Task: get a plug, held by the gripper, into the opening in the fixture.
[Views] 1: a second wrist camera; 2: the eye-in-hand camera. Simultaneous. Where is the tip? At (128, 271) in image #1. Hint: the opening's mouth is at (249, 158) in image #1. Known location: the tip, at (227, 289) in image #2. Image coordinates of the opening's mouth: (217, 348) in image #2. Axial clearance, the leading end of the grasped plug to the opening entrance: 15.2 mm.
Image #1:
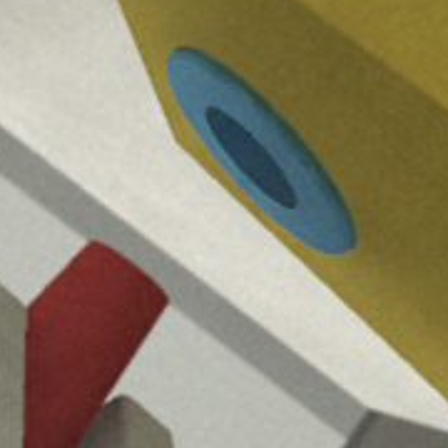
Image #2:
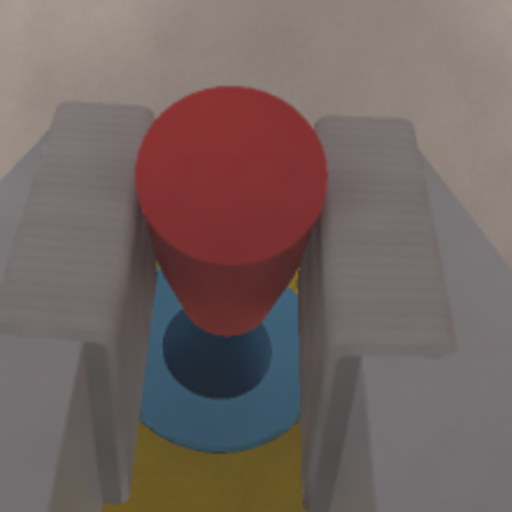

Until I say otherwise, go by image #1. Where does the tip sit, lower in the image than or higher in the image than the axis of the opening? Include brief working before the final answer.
Tip at (128, 271), opening at (249, 158)
Gap along the axis ≈ 15.2 mm
Pushed straight in, it lands at (255, 166)
Its miss has a component of 9.7 px toward the bottom of the picture
Scale that way ≈ 10.89 px/mm
Offset = 9.7 / 10.89 = 0.9 mm
Final answer: lower
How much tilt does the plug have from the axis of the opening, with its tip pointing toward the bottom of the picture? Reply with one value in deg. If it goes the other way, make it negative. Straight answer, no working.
-11
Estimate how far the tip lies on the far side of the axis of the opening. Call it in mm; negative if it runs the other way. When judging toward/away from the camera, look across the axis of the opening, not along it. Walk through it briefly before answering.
Image #1: tip at (128, 271), opening at (249, 158)
Image #2: tip at (227, 289), opening at (217, 348)
Let g be the gap along the axis, d the offset away from image #1's camera, and s the offset downward in image #1
s ≈ 0.9 mm
In image #1 it looks 14.9 mm out along the axis: 0.97 g + 0.23 d = 14.9
In image #2 it looks -0.9 mm across the axis (right is positive): -0.64 d - 0.77 s = -0.9
Solving: g = 15.3 mm, d = 0.3 mm
Final answer: 0.3
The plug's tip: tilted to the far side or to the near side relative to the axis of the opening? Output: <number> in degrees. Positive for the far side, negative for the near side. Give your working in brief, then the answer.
If it were straight, the plug would be seen about 88° from end-on
It's seen about 79° from end-on
Its tail end leans 88 - 79 = 9° to the near side, so its tip points to the far side
Final answer: 9
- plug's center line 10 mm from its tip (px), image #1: (62, 356)
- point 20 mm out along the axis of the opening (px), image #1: (83, 297)
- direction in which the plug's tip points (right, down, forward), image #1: [0.63, -0.77, 0.13]
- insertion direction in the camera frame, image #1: [0.76, -0.64, -0.04]
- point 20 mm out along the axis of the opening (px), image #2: (243, 266)
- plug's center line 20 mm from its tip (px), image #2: (229, 228)
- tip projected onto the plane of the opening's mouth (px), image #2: (209, 348)
